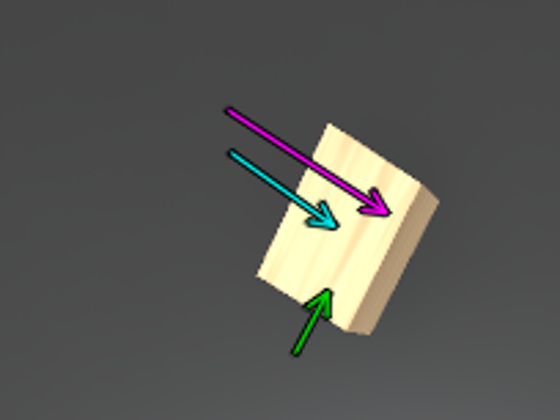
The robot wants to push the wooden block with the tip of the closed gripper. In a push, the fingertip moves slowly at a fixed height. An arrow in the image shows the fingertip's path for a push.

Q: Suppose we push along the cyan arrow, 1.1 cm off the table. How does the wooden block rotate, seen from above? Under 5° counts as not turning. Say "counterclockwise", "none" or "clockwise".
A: none
